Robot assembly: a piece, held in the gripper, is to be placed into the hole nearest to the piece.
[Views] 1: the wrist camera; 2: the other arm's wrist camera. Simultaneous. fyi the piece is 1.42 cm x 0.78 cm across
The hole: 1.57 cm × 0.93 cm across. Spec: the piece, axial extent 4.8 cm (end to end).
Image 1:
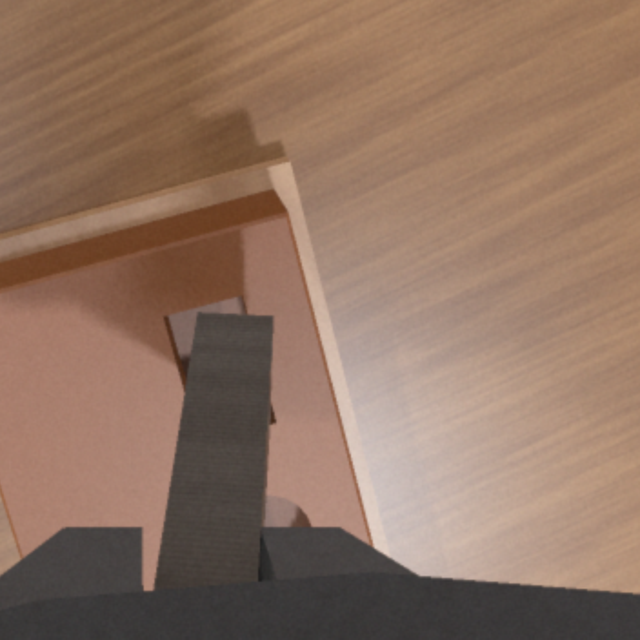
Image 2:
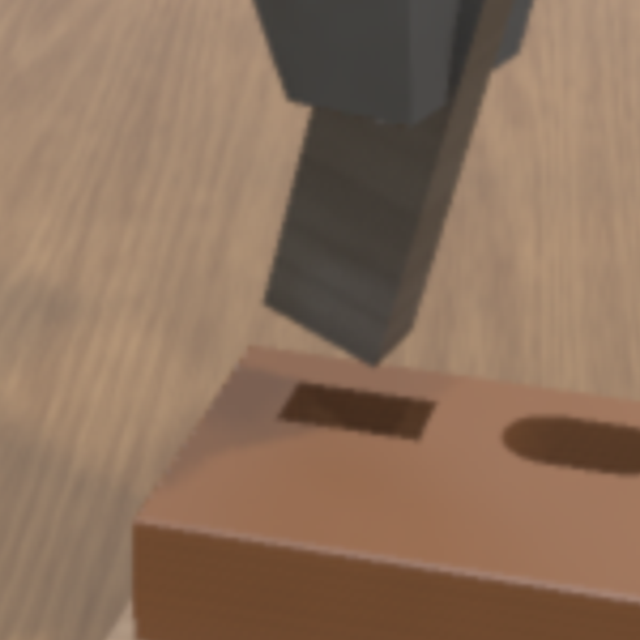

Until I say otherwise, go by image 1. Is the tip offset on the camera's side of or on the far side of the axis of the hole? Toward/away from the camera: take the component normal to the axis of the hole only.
Camera's side
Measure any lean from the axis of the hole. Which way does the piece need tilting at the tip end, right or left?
Left
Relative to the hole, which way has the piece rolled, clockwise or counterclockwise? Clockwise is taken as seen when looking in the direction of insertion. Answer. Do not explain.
Clockwise
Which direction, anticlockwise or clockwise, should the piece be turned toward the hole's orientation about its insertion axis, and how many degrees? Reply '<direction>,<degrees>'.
anticlockwise,15.0
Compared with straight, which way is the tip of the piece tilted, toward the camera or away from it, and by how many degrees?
Toward the camera, 14.5°
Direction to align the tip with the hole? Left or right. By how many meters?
Left, 0.0016 m
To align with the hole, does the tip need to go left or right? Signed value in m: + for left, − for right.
+0.0016
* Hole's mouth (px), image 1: (220, 370)
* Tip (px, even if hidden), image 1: (234, 368)
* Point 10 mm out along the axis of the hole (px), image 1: (227, 401)
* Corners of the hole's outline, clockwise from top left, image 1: (163, 316), (242, 295), (276, 423), (198, 443)
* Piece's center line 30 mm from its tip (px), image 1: (213, 575)
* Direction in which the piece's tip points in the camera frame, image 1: [0.13, -0.46, 0.88]
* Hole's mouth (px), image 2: (357, 410)
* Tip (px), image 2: (336, 321)
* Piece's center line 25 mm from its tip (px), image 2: (388, 136)
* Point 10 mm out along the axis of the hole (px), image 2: (360, 326)
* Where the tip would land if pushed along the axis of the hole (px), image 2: (334, 399)
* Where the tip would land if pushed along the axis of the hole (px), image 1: (228, 341)
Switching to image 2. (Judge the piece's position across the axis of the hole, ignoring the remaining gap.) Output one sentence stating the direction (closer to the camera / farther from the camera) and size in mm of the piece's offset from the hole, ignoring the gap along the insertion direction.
The piece is 2.3 mm farther from the camera.
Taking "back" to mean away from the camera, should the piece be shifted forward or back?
forward
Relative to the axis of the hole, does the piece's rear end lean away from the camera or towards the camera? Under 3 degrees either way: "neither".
Towards
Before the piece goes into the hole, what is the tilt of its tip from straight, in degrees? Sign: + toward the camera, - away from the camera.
-15.0°
